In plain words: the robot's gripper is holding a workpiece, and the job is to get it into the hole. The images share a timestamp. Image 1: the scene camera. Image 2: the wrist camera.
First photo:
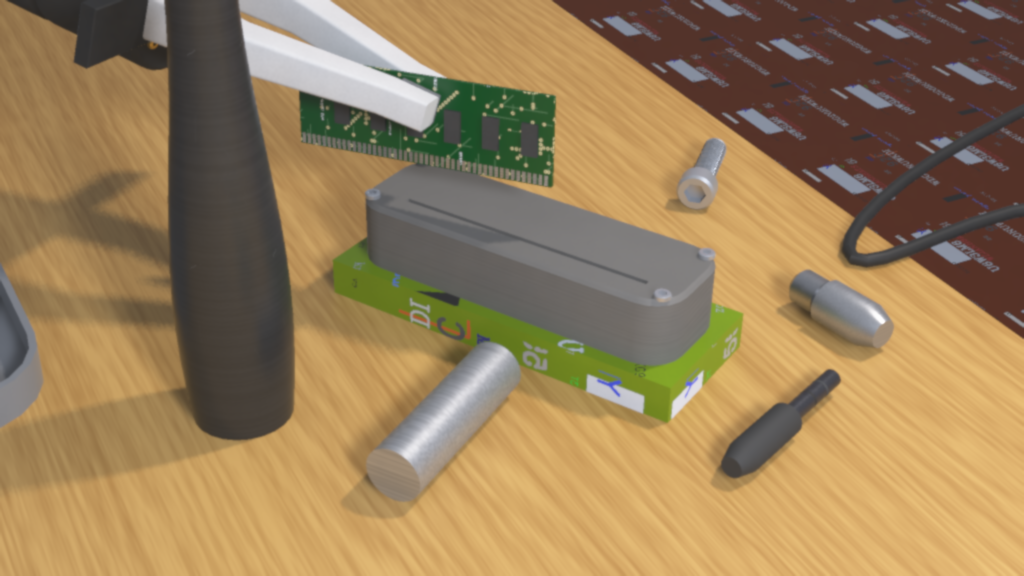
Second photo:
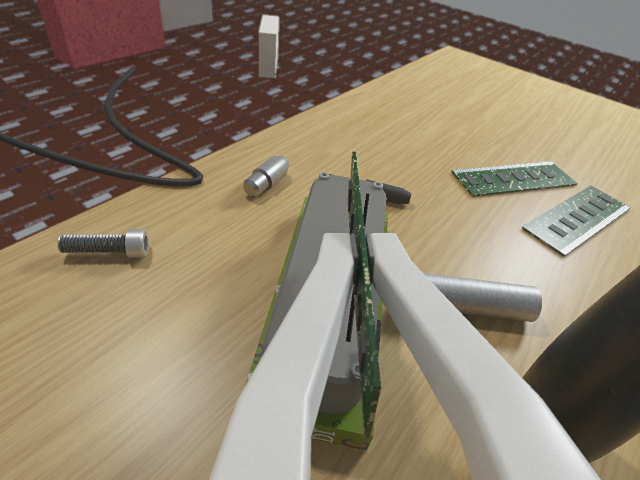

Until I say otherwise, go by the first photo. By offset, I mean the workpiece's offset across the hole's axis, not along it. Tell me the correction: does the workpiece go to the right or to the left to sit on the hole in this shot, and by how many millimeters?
To the right, 33.4 millimeters
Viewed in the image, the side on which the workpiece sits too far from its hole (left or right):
Left
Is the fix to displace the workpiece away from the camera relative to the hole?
No
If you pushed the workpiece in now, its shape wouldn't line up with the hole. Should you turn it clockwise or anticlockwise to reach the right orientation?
Turn it clockwise.
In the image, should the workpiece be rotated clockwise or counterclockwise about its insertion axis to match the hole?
clockwise
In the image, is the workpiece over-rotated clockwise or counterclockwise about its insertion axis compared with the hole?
counterclockwise
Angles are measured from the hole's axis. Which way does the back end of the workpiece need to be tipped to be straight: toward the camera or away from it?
The back end needs to be tipped toward the camera.
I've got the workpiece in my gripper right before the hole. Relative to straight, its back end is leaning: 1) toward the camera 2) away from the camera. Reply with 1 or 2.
2
